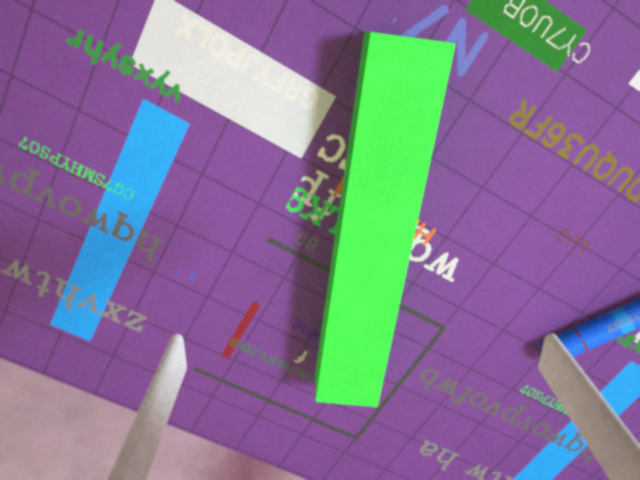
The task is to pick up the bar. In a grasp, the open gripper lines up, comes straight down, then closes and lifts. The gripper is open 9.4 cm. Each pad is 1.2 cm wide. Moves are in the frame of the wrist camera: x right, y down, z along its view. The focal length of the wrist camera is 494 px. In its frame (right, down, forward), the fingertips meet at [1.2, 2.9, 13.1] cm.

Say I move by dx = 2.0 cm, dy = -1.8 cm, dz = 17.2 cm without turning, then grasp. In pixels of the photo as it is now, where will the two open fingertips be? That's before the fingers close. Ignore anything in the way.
[295, 259] and [448, 259]

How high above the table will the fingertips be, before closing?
0.5 cm

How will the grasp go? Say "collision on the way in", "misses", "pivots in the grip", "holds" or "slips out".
holds
